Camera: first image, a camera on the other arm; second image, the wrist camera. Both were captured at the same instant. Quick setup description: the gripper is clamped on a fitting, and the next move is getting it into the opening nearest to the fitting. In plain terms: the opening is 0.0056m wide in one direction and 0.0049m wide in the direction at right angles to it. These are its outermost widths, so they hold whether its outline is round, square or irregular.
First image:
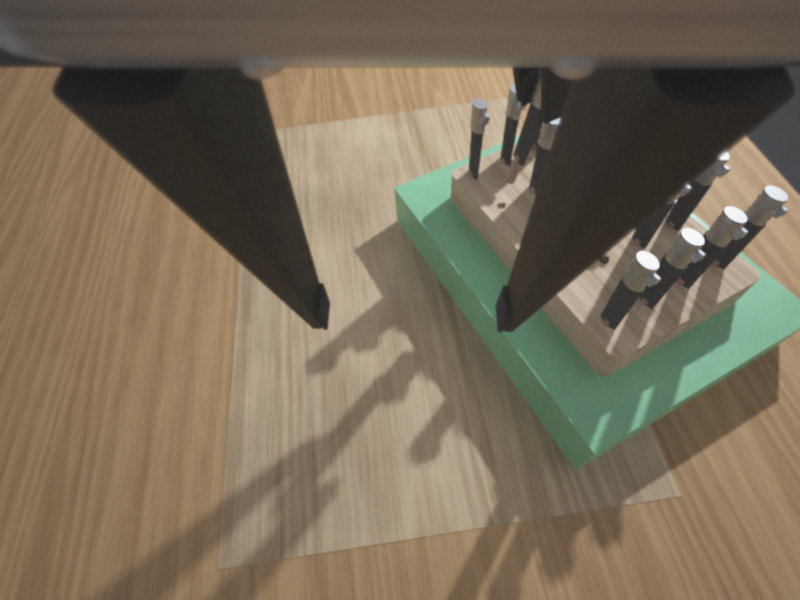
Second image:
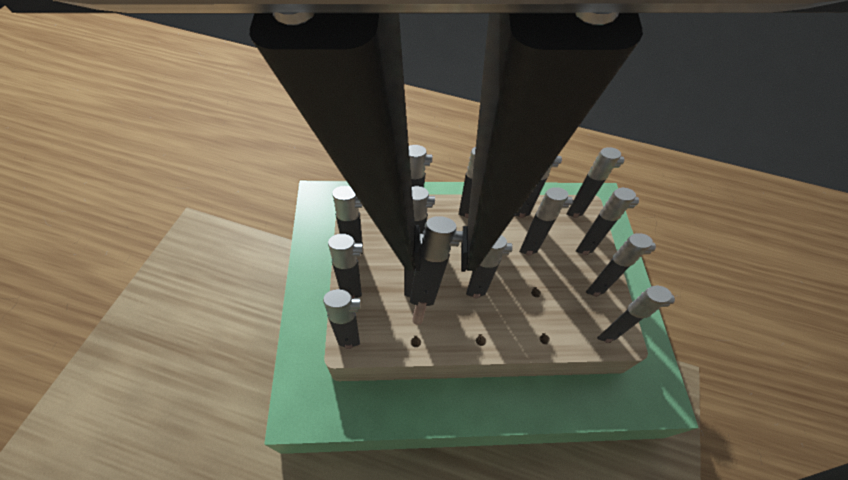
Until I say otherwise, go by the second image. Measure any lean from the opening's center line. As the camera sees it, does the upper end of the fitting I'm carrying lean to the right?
Yes

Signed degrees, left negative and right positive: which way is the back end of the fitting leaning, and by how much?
+4°

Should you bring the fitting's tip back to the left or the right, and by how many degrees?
The right, 4°

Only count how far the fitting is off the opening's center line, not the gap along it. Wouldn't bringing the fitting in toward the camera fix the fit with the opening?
Yes

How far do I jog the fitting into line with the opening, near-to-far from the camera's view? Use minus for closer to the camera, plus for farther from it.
-3.6 mm

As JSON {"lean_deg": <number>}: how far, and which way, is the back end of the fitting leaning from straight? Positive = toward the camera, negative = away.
{"lean_deg": -7}

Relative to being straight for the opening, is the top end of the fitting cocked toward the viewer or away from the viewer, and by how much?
Away from the viewer, 7°

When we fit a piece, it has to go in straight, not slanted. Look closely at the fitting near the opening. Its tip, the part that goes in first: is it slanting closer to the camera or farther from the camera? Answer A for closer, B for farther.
A
